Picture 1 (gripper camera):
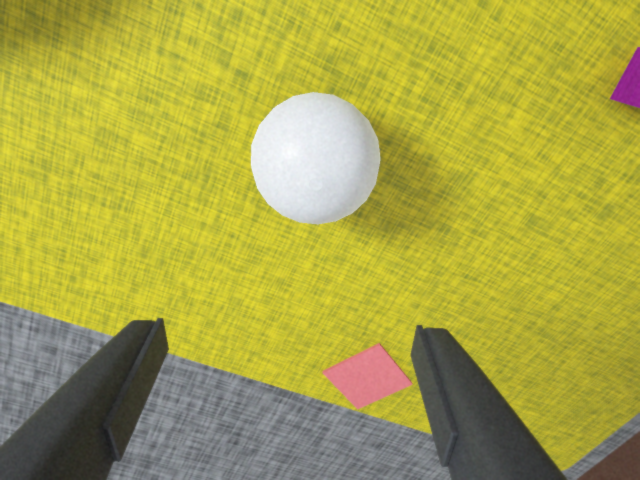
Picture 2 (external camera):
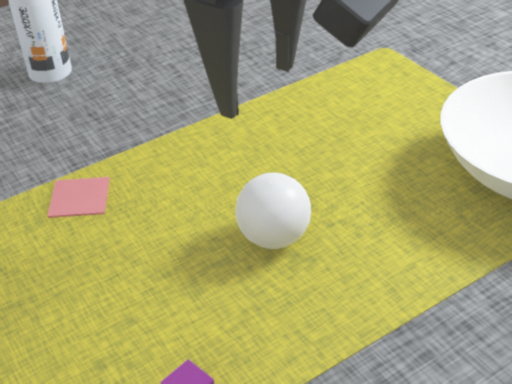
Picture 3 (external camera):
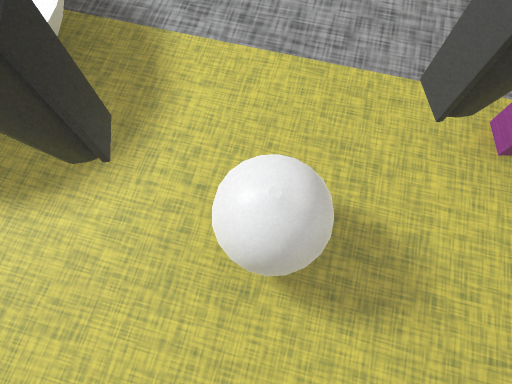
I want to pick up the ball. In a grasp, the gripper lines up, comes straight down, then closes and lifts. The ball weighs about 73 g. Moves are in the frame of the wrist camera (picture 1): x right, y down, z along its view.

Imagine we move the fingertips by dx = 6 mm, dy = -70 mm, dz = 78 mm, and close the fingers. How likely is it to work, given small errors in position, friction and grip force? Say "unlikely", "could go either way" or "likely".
likely

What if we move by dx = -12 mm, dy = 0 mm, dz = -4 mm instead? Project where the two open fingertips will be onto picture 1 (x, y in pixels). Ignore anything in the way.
(113, 336) and (369, 343)

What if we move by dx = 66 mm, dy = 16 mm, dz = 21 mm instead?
(398, 367) and (601, 372)
